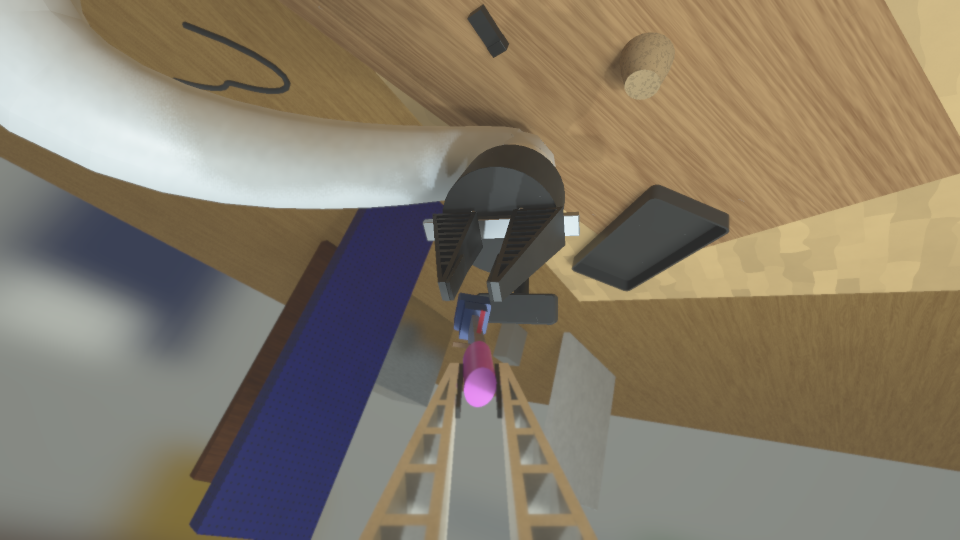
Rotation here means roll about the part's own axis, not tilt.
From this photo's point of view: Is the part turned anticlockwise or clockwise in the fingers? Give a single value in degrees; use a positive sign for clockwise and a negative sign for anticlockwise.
+11
